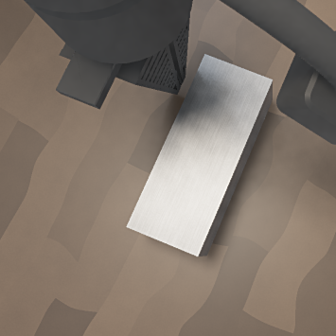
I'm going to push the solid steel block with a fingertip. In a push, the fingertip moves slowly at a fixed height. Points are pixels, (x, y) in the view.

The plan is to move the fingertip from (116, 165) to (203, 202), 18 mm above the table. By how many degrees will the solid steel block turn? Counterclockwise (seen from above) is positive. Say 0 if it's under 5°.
34
